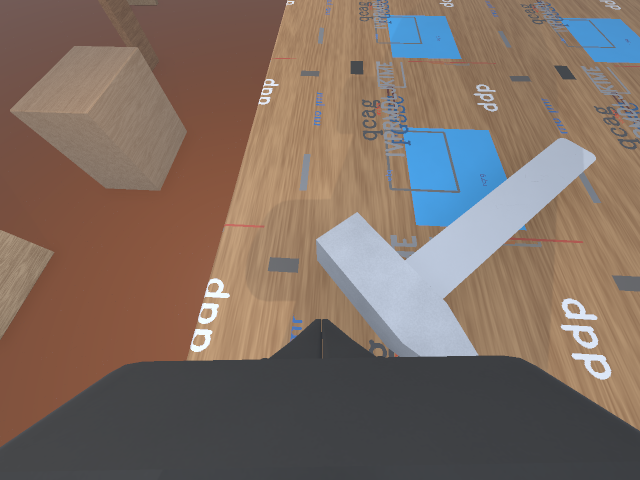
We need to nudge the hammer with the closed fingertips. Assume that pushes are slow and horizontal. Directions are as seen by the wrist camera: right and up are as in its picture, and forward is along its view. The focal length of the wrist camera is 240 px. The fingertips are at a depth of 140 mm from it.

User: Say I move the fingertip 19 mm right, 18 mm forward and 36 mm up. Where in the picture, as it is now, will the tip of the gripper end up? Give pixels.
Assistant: (350, 258)

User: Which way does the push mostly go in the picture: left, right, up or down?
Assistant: up

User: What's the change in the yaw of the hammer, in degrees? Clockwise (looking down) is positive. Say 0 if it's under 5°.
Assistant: 17
